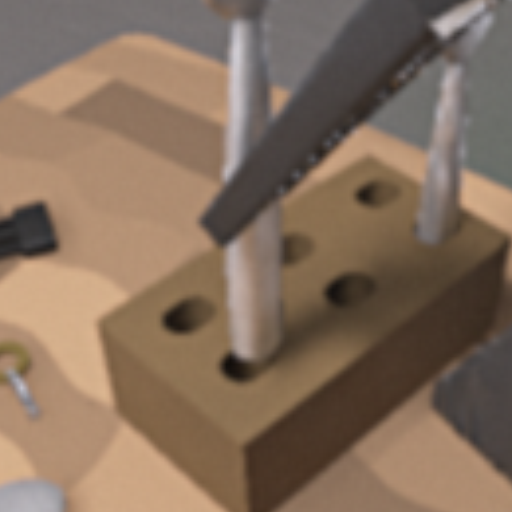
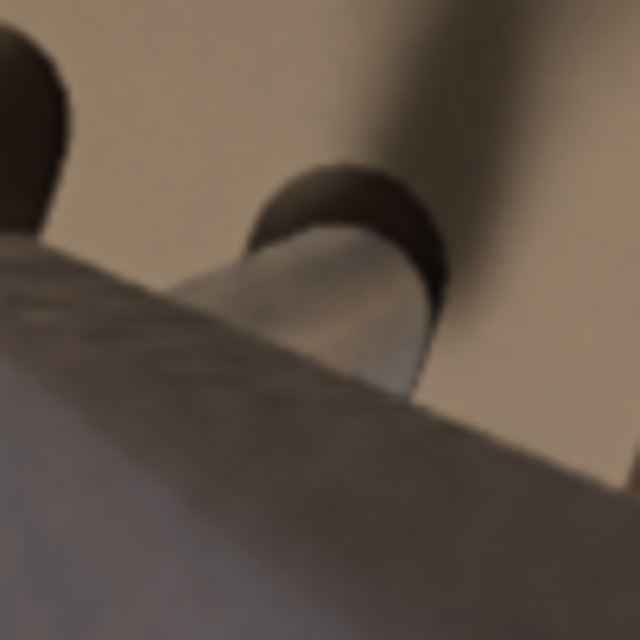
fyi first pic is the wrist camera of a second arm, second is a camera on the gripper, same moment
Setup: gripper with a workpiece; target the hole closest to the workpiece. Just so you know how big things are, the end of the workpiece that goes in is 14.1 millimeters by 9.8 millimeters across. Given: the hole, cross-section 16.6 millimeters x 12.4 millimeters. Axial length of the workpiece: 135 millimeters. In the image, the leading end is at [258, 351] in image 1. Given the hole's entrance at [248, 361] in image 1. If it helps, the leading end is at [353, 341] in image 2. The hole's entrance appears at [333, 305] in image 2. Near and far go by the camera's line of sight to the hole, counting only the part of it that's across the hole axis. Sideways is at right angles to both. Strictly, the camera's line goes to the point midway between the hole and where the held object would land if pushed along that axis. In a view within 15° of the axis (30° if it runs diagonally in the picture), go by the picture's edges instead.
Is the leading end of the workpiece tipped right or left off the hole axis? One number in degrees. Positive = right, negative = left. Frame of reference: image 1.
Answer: 0

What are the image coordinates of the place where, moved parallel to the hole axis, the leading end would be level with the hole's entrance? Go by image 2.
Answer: [391, 321]

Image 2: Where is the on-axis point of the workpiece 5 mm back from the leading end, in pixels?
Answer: [321, 357]

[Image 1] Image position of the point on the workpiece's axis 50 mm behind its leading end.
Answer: [252, 196]

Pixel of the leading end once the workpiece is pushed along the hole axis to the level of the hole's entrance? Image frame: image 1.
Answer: [258, 367]

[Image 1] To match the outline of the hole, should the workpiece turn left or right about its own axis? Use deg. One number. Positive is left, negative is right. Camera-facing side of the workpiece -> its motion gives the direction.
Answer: 0

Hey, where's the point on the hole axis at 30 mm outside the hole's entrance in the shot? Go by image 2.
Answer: [116, 405]

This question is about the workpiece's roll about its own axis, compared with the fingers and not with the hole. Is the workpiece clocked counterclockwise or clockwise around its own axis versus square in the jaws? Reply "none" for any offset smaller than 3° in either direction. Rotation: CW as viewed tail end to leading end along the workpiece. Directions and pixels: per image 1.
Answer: clockwise

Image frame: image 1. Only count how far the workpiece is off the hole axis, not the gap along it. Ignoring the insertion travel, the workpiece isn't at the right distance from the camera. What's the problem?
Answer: It's too close to the camera.

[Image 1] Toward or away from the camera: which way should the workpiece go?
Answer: Away from the camera

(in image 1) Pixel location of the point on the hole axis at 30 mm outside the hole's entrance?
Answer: [244, 277]

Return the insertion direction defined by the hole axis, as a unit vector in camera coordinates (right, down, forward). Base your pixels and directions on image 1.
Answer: [-0.04, 0.70, 0.72]
